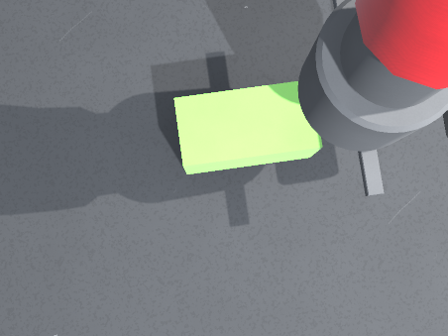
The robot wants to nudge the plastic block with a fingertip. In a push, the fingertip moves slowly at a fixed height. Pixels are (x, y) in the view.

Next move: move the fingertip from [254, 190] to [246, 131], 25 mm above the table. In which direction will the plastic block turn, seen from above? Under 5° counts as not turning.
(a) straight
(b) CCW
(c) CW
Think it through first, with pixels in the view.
In the view, it goes mostly up.
The center of mass is at [245, 129].
The push's line passes through the center of mass.
Pushing up, through the center of mass, slides it with almost no turn.
Answer: a
